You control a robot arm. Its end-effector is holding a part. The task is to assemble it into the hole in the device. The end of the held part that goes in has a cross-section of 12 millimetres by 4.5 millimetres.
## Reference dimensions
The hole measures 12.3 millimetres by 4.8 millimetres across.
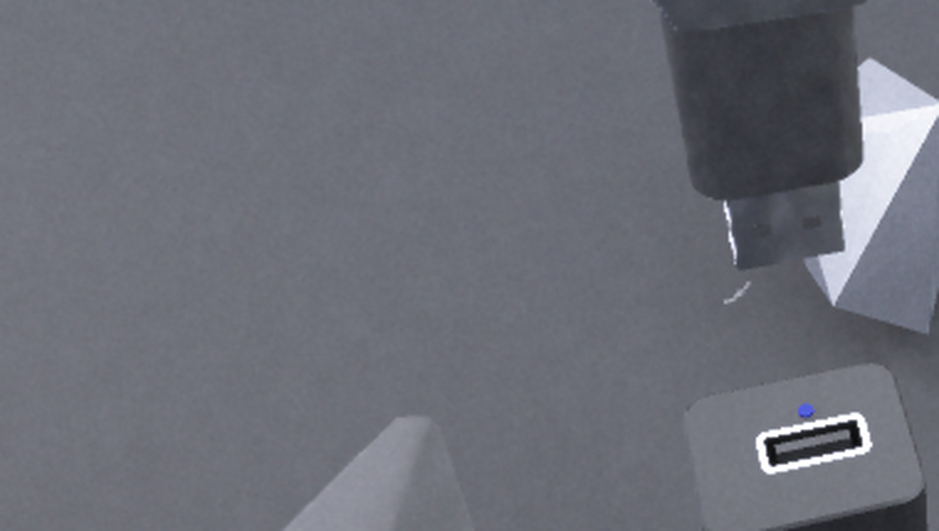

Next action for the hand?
It's lined up and straight, so guide it straight in.
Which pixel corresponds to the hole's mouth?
(813, 443)
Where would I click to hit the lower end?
(788, 248)
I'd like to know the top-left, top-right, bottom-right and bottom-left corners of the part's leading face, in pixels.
(731, 244), (837, 224), (846, 252), (737, 272)
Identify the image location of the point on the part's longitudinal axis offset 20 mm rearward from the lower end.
(771, 112)
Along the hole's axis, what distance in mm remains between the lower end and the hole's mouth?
36.1 mm
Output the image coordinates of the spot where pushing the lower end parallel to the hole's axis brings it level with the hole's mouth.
(813, 443)
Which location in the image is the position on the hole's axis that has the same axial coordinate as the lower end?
(788, 248)
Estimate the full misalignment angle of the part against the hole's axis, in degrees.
0
